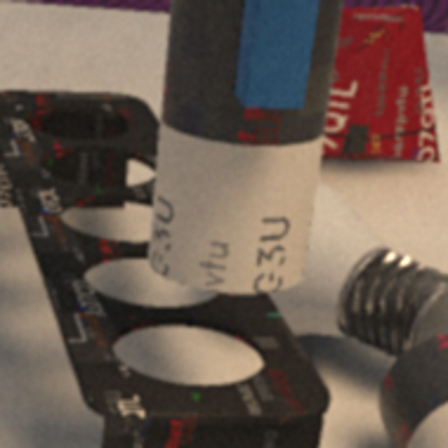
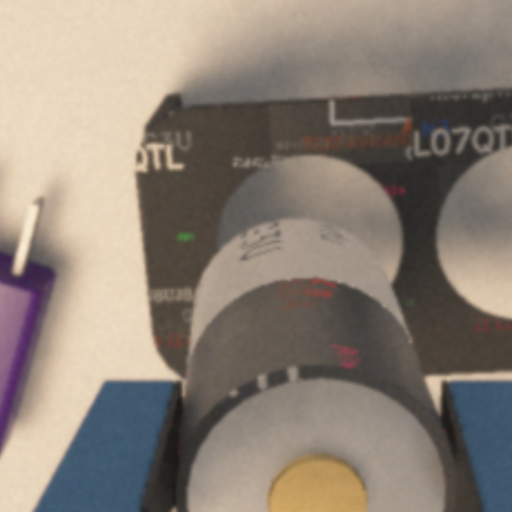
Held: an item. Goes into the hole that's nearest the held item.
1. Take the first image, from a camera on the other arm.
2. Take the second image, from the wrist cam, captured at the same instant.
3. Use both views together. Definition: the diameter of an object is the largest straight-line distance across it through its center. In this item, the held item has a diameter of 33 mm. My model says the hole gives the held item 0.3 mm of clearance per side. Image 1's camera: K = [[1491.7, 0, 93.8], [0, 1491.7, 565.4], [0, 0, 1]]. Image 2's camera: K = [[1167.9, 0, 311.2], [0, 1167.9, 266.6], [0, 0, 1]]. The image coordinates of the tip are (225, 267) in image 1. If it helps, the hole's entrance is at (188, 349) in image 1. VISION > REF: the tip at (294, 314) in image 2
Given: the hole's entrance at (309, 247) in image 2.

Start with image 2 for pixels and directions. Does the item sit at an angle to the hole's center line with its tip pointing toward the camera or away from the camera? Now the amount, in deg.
0°

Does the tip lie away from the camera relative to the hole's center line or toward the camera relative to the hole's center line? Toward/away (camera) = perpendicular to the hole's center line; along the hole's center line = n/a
away

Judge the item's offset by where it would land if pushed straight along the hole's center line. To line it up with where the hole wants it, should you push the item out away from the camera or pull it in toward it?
Pull in

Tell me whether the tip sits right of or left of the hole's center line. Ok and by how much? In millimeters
left, 2 mm

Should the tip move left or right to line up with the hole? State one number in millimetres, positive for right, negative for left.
2
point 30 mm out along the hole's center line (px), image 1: (204, 219)
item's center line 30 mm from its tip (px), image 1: (242, 124)
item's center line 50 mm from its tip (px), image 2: (311, 454)
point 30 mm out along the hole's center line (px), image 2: (309, 303)
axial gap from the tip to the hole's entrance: 20 mm
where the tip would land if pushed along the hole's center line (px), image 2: (296, 275)
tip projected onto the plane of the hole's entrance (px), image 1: (214, 355)

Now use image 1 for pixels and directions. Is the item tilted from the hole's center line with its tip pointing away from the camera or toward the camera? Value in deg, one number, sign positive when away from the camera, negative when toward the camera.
-3

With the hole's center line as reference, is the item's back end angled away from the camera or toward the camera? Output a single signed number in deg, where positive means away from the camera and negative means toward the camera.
3

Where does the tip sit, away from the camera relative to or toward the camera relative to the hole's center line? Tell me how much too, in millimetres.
toward, 1 mm
